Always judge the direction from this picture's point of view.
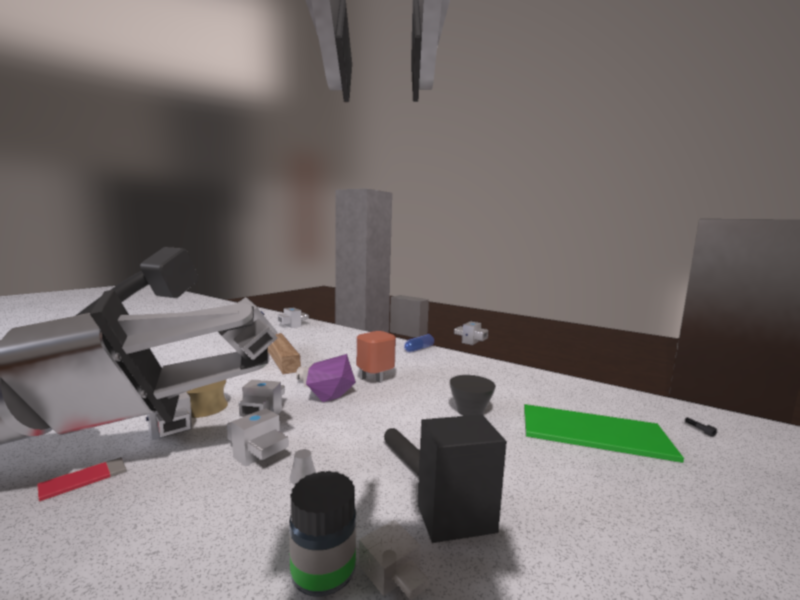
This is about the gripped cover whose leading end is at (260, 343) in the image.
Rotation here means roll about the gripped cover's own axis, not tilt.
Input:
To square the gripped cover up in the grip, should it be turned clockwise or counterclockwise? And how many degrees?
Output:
clockwise, 16°

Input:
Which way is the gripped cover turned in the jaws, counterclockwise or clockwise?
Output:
counterclockwise
